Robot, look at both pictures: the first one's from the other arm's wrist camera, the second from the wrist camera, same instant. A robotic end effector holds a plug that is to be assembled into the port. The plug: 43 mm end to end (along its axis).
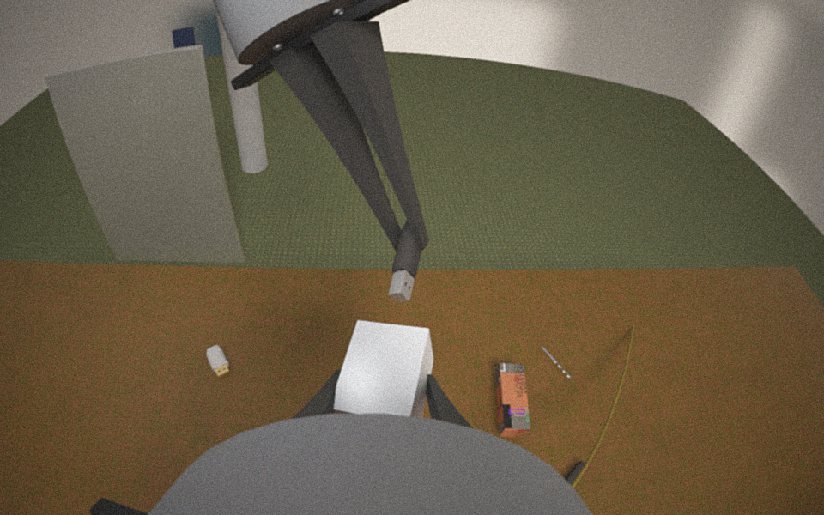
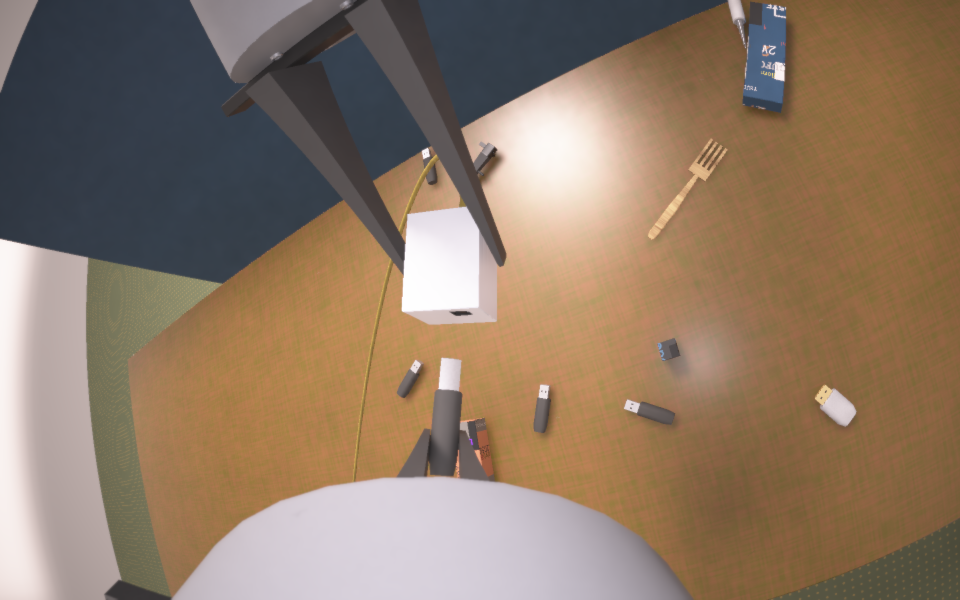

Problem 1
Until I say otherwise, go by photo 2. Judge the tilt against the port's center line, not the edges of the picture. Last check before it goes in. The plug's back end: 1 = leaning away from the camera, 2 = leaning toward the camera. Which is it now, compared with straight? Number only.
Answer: 2

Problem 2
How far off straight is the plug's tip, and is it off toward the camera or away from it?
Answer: 8°, away from the camera

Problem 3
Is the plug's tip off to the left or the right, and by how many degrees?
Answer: The right, 4°

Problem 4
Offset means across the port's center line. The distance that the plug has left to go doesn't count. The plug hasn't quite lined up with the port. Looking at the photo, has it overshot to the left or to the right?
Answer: It has overshot to the left.

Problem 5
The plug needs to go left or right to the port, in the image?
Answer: Right
